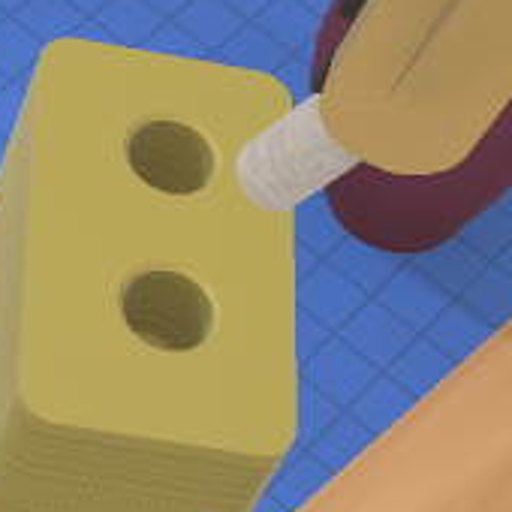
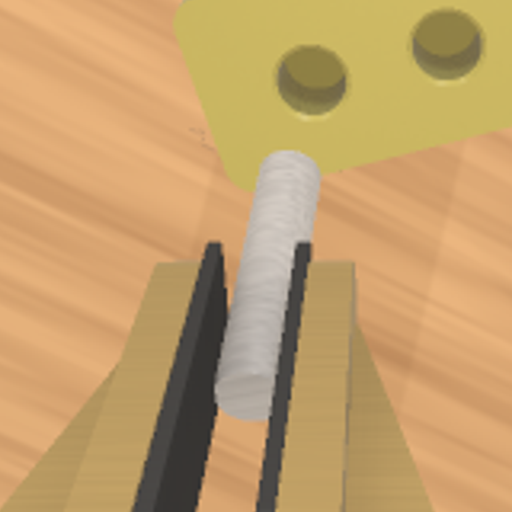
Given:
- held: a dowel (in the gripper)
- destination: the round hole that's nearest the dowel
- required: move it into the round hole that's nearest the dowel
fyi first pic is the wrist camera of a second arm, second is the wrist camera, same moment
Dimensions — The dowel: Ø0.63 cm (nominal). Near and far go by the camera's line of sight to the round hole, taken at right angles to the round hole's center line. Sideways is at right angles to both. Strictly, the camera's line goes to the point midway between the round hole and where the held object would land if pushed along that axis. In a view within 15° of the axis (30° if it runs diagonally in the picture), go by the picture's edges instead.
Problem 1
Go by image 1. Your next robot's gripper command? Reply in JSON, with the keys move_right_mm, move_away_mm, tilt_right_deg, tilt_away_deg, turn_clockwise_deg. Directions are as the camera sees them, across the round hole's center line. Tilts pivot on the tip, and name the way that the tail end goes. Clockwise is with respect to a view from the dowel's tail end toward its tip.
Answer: {"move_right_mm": -2.6, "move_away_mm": 0.5, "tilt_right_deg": -18, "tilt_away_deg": 1, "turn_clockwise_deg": 0}
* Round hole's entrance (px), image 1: (169, 306)
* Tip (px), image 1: (269, 175)
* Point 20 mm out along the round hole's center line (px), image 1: (232, 178)
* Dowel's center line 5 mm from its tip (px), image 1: (303, 151)
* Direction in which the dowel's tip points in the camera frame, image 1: [-0.44, 0.44, 0.78]
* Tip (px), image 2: (290, 174)
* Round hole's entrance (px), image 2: (311, 83)
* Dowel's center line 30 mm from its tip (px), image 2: (250, 393)
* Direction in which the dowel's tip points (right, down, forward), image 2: [0.01, -0.71, 0.71]
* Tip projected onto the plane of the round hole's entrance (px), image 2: (305, 104)
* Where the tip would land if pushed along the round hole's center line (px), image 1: (194, 324)
